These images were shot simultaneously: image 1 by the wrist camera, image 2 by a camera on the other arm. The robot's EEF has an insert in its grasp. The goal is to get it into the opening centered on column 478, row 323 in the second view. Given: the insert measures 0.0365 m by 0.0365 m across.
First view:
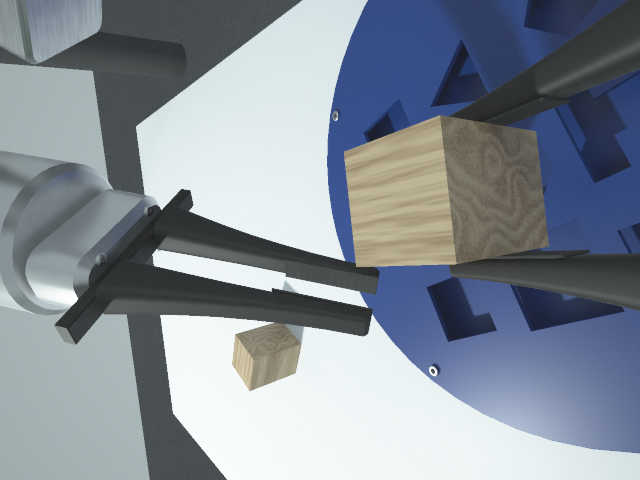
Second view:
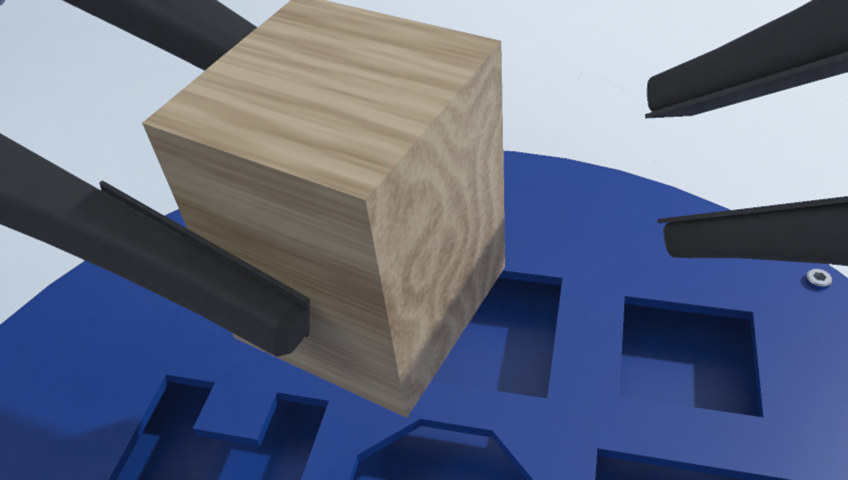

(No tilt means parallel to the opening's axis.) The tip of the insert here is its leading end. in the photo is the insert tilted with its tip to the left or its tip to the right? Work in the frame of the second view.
right
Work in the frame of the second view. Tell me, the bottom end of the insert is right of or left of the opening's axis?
left
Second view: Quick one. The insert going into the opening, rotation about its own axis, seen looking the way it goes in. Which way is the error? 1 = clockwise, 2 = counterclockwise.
1
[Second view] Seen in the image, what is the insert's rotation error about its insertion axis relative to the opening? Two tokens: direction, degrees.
clockwise 17.6
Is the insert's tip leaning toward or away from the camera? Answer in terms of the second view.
It's leaning away from the camera.
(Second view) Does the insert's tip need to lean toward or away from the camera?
It needs to lean toward the camera.
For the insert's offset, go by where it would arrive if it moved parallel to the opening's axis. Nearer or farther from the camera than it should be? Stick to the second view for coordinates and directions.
nearer
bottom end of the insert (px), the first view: (488, 197)
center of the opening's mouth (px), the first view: (552, 278)
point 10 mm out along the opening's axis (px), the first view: (541, 283)
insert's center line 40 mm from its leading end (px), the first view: (413, 200)
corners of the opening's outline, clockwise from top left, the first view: (495, 251), (577, 218), (624, 311), (530, 331)
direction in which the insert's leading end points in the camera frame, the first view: [0.80, -0.08, 0.60]
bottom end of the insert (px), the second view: (372, 301)
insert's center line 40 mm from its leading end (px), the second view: (336, 130)
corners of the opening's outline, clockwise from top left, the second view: (419, 260), (562, 277), (547, 398), (384, 373)
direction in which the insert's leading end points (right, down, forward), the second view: [0.09, 0.68, 0.72]
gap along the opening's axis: 4.39 cm
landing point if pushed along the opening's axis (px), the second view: (390, 432)
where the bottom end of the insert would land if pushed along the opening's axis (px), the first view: (547, 190)
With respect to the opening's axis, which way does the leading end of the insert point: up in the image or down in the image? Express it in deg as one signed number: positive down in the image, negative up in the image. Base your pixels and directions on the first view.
2.9
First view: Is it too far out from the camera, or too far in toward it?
Too far in toward the camera, 9.9 mm.
